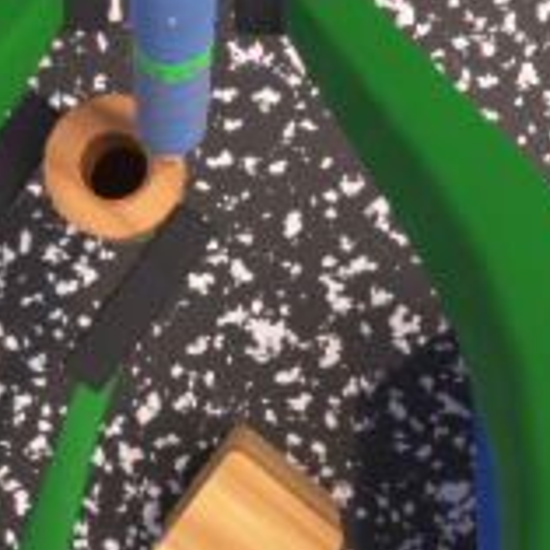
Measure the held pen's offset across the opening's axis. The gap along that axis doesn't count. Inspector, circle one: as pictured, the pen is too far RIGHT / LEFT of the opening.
Right
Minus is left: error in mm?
9.2 mm
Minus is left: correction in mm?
-9.2 mm
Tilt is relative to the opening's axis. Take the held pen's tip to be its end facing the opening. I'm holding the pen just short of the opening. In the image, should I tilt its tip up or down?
Up
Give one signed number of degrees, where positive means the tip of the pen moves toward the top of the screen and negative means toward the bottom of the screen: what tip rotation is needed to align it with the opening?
13
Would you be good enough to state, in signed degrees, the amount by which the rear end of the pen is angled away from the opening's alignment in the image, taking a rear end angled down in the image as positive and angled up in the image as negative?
-13°
